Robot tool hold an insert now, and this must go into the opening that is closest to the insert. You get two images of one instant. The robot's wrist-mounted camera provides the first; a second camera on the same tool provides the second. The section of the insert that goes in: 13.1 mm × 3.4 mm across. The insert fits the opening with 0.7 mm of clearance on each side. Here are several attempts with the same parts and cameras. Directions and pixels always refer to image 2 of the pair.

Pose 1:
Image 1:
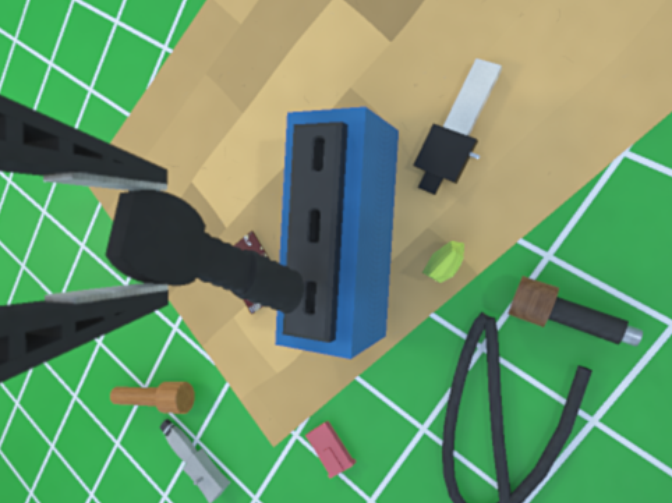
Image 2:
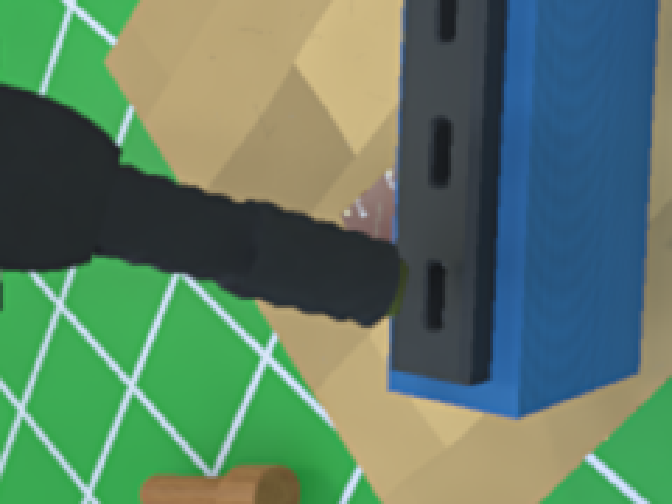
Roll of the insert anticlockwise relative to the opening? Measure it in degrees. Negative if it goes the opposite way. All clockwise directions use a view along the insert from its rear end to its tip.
4
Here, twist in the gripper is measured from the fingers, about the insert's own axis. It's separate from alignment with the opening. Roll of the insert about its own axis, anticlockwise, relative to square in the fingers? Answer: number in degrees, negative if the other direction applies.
1
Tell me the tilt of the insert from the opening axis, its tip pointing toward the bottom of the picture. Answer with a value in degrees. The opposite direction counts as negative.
18
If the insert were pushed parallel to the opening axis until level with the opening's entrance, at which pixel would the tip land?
[425, 286]

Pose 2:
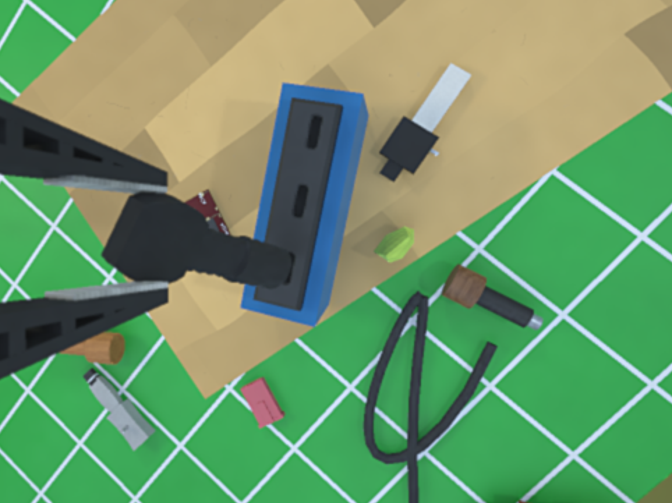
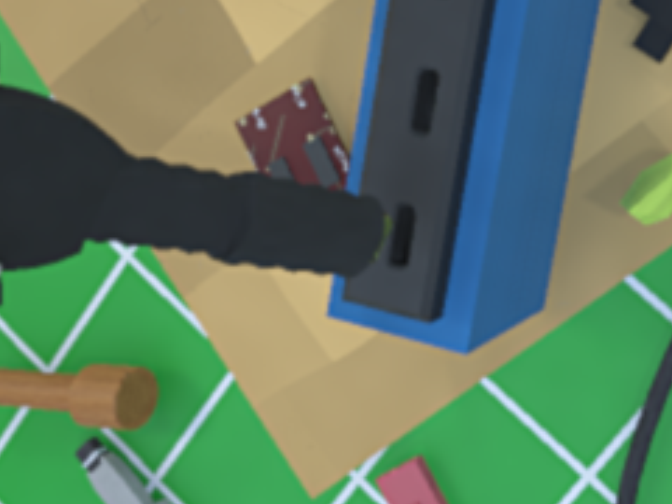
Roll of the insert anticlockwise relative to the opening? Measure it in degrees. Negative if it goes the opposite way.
-15
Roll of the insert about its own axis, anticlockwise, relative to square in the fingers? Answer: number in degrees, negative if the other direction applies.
-26
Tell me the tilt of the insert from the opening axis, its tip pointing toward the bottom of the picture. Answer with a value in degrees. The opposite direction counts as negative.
16
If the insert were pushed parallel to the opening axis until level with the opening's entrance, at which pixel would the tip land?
[401, 234]

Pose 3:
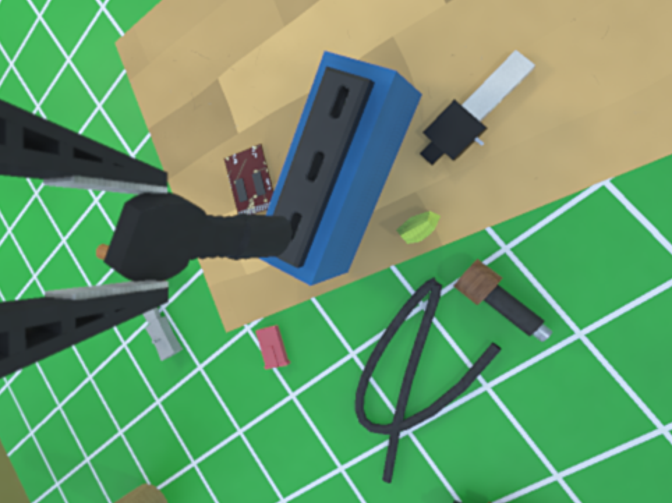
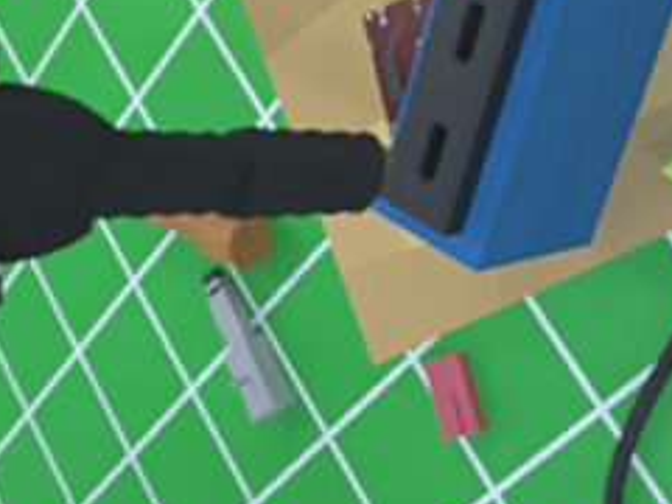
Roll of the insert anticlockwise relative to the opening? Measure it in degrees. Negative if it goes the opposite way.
-3
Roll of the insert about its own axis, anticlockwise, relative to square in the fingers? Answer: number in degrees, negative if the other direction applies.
-27
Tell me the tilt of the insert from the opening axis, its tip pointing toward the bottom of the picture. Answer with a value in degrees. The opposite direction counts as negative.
3
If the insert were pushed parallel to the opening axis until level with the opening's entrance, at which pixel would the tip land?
[458, 166]

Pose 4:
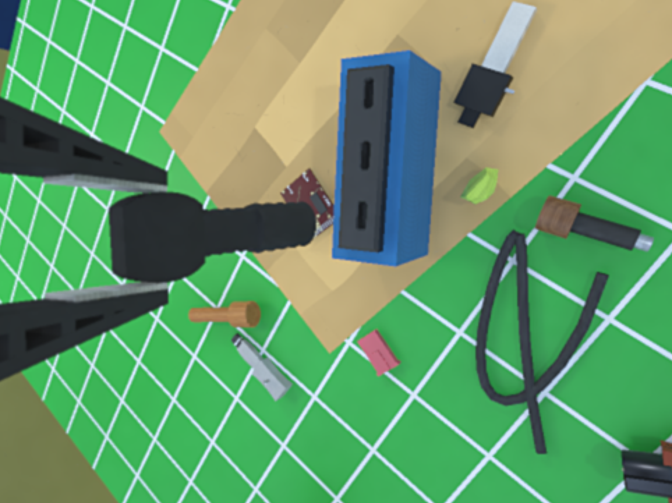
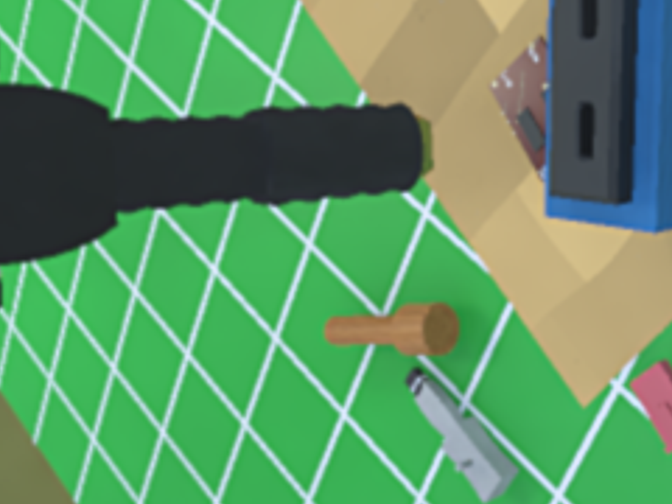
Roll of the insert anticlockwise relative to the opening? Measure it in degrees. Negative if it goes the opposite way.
5
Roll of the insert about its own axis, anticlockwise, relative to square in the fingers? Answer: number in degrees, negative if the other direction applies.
-1
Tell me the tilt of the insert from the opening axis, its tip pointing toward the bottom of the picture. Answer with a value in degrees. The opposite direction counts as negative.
1
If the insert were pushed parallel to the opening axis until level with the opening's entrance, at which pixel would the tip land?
[595, 132]
